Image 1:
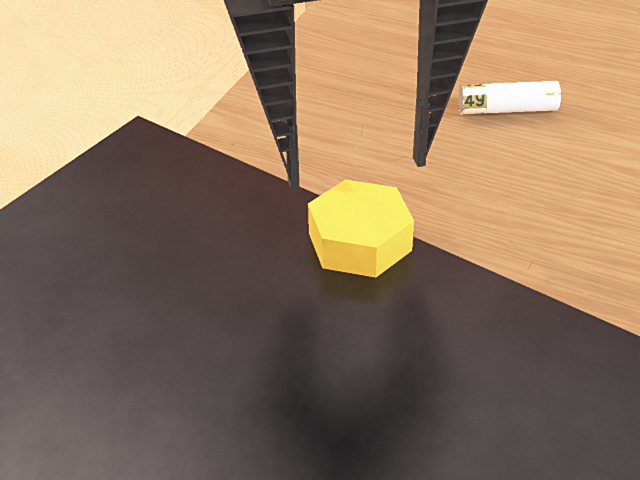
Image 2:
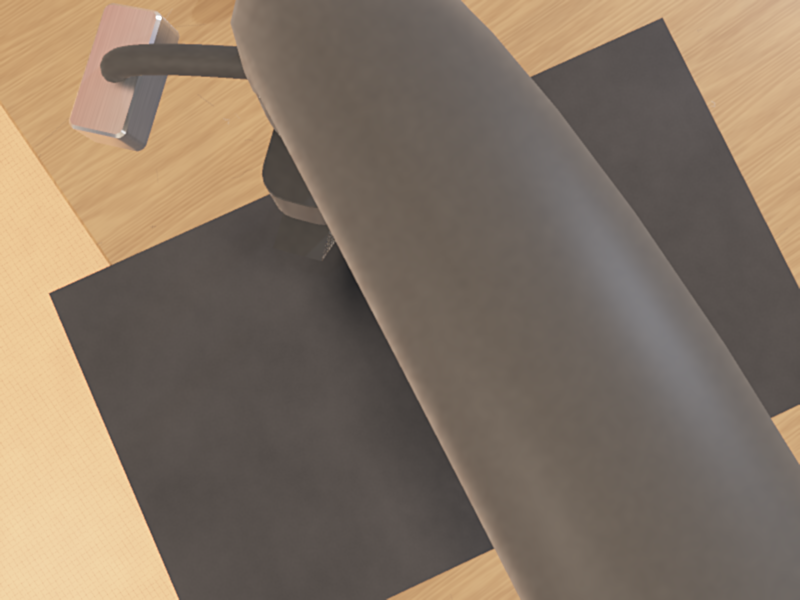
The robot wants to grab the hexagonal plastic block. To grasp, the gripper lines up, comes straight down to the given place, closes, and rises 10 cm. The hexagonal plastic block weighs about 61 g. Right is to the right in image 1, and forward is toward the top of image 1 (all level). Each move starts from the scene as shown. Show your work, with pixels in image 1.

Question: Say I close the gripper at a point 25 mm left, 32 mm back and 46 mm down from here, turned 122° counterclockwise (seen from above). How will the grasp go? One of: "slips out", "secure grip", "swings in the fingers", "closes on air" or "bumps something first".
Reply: Open fingertips: (273, 242) and (360, 297)
Their height above the table: 7 mm
Way in: clear.
Between the pads: nothing. They close 6 mm to the side of it.
Answer: closes on air

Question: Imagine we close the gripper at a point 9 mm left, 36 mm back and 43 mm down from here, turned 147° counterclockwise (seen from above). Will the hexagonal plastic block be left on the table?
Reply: Open fingertips: (285, 257) and (401, 282)
Their height above the table: 11 mm
Way in: clear.
Between the pads: nothing. They close 5 mm to the side of it.
Answer: Yes.
